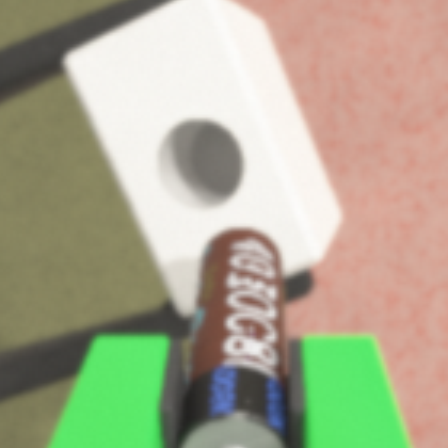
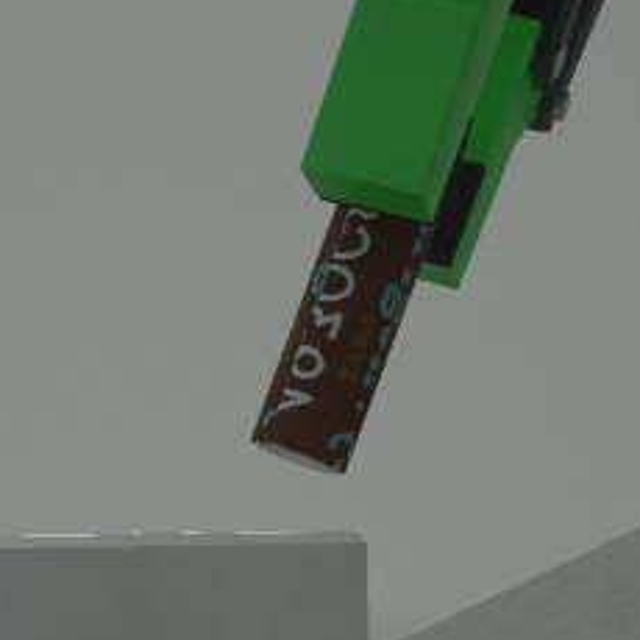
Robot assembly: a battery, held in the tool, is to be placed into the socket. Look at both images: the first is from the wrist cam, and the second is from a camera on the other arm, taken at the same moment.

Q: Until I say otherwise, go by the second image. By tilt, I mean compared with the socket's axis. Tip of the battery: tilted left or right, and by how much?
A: Left by 21°
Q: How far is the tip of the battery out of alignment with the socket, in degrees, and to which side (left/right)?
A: 21 degrees, left
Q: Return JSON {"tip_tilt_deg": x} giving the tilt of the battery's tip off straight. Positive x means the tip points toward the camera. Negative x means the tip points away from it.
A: {"tip_tilt_deg": 3}
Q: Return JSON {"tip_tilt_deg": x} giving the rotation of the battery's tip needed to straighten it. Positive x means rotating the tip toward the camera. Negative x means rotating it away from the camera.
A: {"tip_tilt_deg": -3}
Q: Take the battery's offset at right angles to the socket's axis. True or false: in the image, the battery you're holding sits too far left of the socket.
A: False
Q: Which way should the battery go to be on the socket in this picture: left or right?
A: left
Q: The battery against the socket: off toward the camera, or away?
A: away
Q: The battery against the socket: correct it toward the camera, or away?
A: toward the camera
